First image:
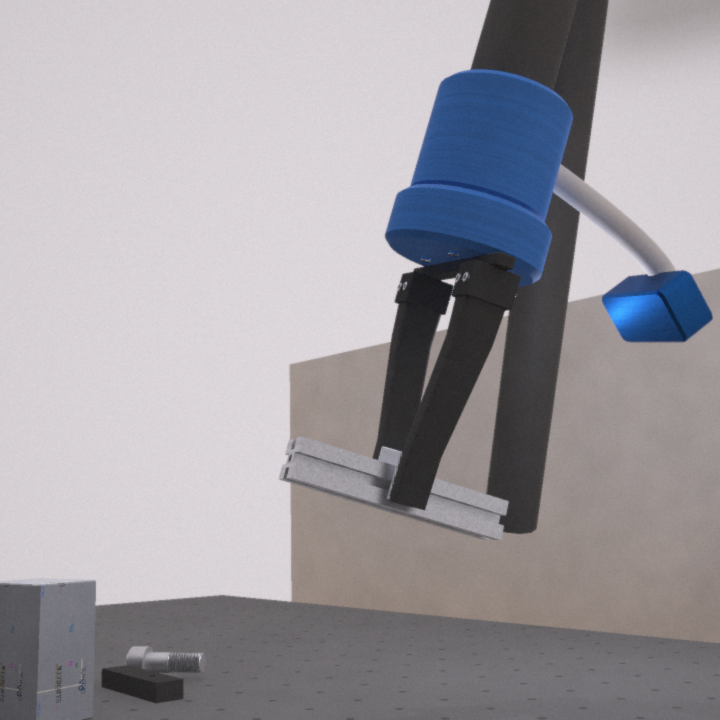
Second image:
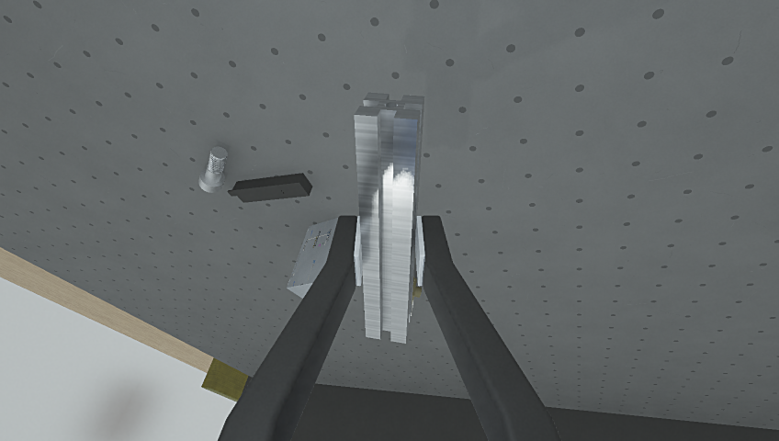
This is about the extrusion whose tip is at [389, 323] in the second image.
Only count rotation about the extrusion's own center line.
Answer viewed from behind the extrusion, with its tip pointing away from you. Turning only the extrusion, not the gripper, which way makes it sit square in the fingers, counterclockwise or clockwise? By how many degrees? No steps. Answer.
10° counterclockwise
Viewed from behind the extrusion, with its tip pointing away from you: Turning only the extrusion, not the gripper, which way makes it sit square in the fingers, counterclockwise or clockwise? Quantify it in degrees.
10° counterclockwise
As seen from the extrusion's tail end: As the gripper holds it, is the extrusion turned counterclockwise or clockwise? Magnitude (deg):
10° clockwise
